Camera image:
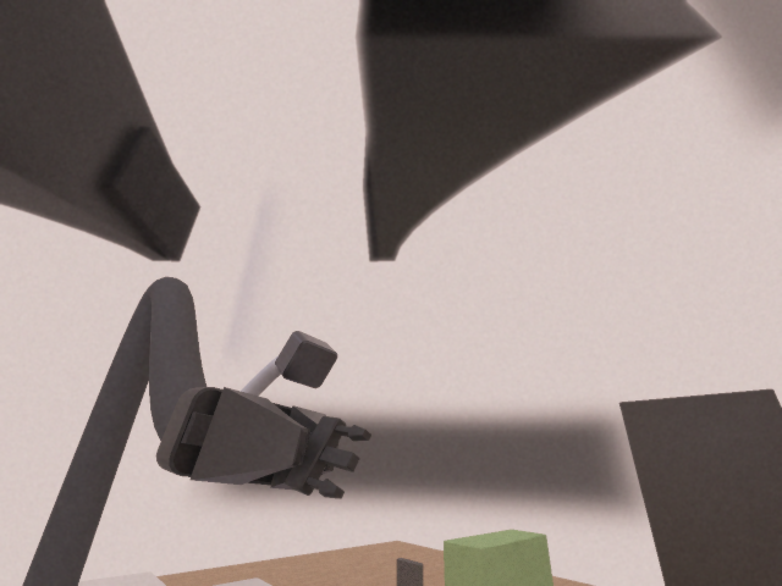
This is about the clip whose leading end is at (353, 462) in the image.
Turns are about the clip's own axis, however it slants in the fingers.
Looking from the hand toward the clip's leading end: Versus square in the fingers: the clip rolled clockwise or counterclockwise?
Counterclockwise
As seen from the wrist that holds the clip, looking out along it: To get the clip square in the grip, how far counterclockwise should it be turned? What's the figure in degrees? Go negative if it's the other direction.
-20
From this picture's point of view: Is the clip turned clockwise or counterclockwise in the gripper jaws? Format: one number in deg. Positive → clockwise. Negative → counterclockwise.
20
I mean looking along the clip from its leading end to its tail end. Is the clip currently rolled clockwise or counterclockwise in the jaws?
Clockwise
